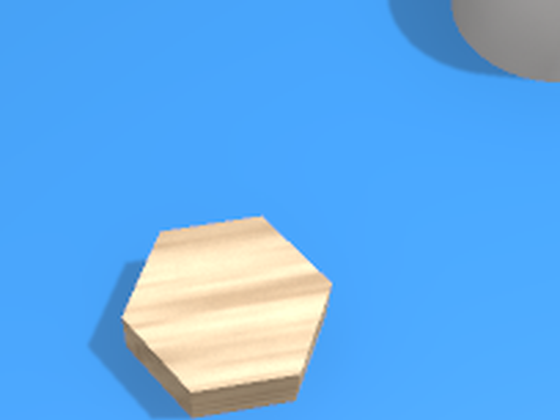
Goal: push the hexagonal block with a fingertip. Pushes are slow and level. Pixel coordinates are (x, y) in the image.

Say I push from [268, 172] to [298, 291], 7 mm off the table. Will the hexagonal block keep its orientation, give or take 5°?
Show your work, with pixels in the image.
In the image, it goes mostly down.
The center of mass is at [227, 315].
The push's line passes right of the center of mass.
Pushing down, right of the center of mass, turns it clockwise.
Answer: No
